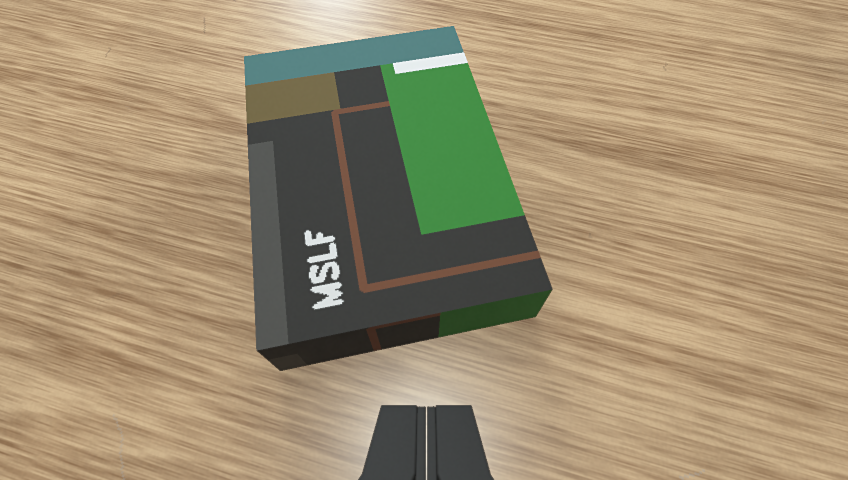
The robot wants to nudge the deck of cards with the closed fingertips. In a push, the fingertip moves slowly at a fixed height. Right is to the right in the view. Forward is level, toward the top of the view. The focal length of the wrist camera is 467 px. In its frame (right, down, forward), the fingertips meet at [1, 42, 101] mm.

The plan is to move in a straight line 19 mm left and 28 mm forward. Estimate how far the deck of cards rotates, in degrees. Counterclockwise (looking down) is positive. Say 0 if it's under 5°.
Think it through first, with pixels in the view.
The push goes from [426, 432] to [346, 310].
In the view, it goes mostly up.
The center of mass is at [378, 176].
The push's line passes left of the center of mass.
Pushing up, left of the center of mass, turns it clockwise.
Answer: -11

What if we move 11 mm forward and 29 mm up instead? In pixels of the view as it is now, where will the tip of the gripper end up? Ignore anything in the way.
[426, 342]

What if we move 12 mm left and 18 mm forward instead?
[373, 350]

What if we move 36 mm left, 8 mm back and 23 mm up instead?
[209, 465]

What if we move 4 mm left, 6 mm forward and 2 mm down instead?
[408, 403]

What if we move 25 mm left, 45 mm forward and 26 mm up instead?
[308, 190]

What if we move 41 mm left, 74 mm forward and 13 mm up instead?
[272, 131]
